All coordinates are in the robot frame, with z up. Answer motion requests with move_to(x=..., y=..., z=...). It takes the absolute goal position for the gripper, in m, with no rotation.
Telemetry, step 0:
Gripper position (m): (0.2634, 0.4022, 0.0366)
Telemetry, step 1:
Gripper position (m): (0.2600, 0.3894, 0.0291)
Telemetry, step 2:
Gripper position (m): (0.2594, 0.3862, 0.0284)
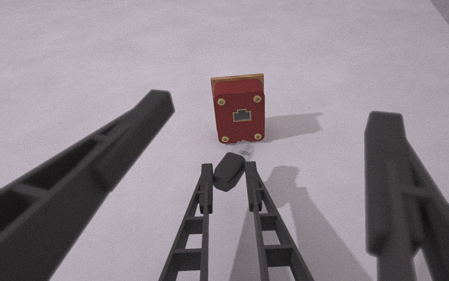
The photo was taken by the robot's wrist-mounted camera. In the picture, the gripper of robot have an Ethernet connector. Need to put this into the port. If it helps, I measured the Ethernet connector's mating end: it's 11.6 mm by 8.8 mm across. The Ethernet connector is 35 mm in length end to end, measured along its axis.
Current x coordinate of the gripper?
0.2594 m
